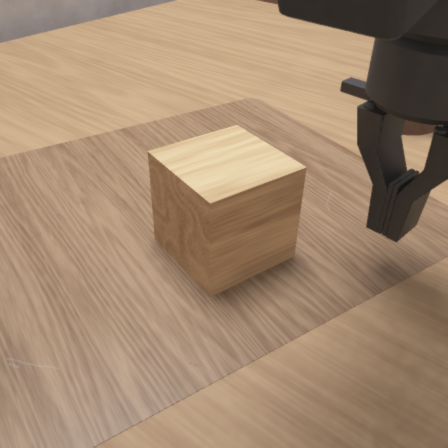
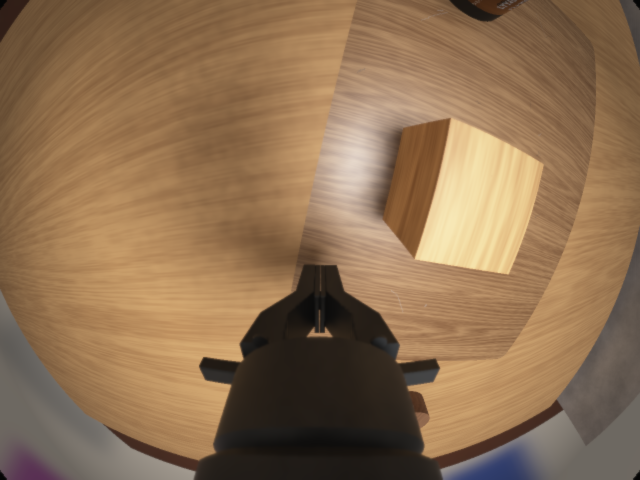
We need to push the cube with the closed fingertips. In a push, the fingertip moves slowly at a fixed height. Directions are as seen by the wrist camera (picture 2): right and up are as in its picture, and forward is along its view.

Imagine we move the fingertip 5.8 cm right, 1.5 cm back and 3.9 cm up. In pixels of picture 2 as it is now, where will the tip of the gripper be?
(427, 212)

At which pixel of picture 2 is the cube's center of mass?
(457, 193)

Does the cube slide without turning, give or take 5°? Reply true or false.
true
